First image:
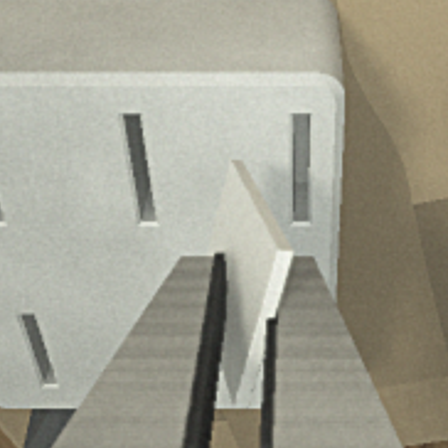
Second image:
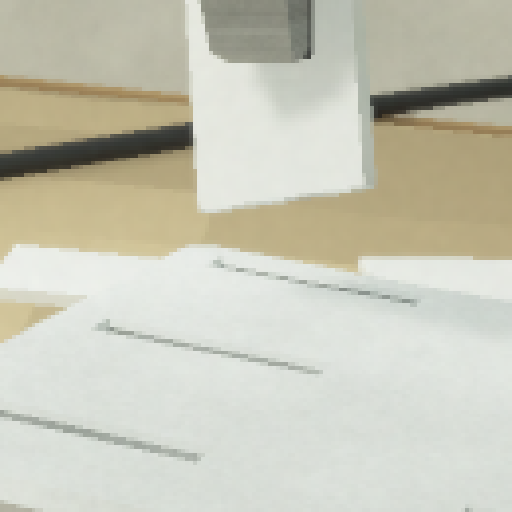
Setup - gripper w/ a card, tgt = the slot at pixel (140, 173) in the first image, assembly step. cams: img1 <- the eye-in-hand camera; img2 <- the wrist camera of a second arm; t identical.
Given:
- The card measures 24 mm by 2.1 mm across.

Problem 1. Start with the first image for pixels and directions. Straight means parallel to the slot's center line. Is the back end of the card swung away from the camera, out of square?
No

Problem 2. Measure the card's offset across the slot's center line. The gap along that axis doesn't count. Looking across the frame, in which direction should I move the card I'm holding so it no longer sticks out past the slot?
To the left.

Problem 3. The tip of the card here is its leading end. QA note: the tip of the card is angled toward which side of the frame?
Left

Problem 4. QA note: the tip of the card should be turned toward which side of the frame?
Right

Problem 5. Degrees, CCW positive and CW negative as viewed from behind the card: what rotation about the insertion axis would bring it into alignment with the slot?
17.8°

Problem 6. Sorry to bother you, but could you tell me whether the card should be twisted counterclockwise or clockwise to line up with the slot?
Counterclockwise

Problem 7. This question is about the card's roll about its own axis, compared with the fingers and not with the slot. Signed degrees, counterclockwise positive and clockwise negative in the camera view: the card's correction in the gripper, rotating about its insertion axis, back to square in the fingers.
15.6°

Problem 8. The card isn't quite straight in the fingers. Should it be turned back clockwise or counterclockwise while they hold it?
It should be turned back counterclockwise, 15.6 degrees.

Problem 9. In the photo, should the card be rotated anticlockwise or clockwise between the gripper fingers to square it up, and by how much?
It should be rotated 15.6° anticlockwise between the fingers.
